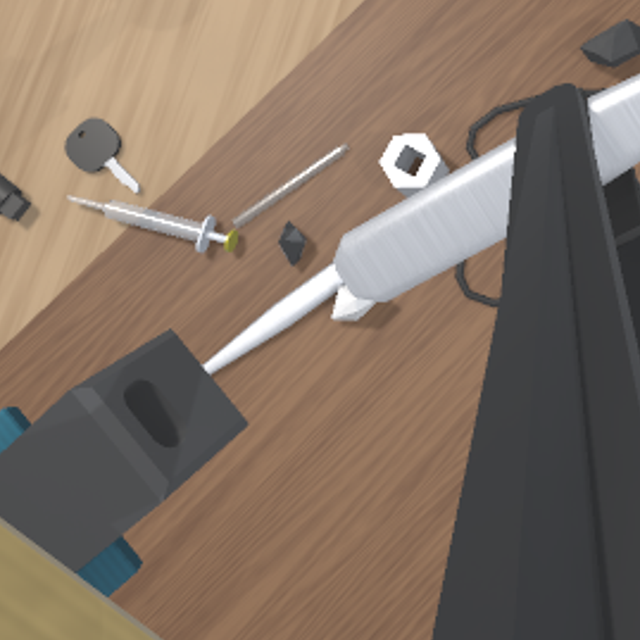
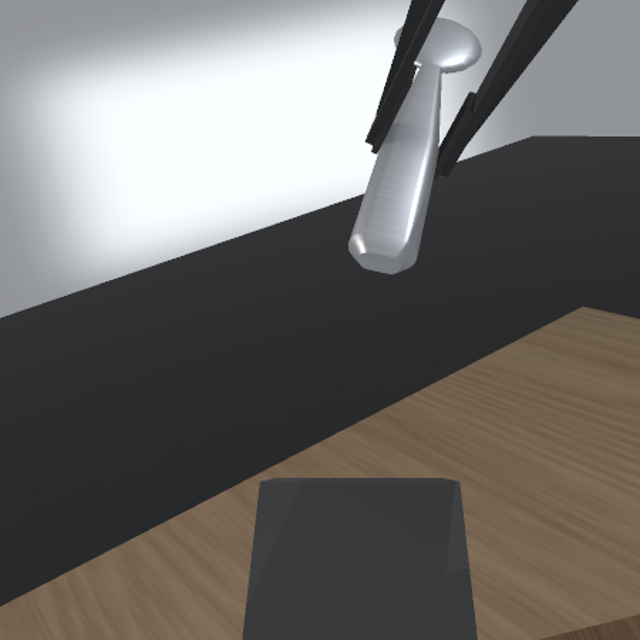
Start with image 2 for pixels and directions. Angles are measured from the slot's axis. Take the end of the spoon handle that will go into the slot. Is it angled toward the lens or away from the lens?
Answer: Toward the lens
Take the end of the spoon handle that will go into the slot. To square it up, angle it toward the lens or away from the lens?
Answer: Away from the lens
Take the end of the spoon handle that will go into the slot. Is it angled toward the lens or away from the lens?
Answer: Toward the lens
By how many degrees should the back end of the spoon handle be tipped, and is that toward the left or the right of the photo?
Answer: 10.1°, toward the left.
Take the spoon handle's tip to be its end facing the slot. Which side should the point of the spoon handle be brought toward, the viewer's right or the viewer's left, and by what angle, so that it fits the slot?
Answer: The viewer's right, 10.1°
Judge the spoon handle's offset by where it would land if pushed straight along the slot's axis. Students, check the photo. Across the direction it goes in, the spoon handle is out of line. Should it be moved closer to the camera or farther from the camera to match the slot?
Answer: Farther
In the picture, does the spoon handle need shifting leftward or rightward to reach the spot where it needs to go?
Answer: It needs shifting leftward.
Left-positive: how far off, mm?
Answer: -4.2 mm
